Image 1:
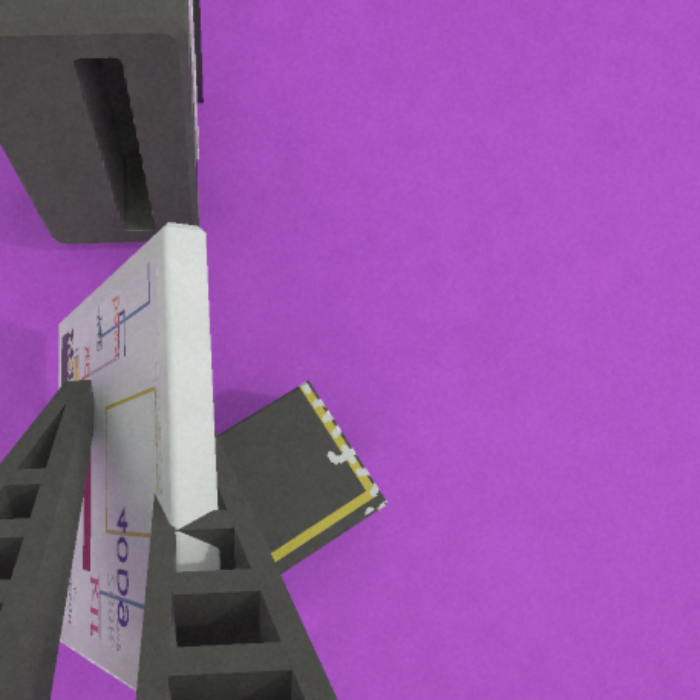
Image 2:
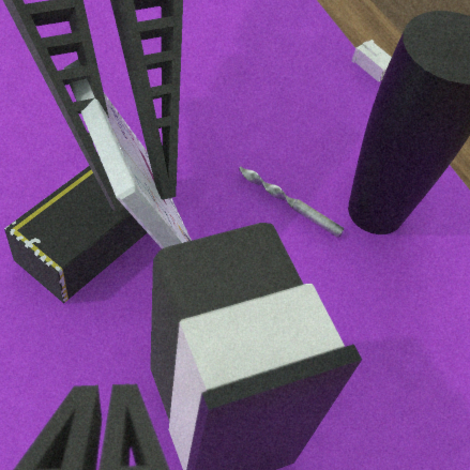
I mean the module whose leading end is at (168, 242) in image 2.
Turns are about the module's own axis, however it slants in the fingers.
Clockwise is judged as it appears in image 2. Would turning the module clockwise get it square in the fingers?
Yes

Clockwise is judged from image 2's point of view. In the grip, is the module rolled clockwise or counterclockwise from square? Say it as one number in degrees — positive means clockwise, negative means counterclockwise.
-25.4
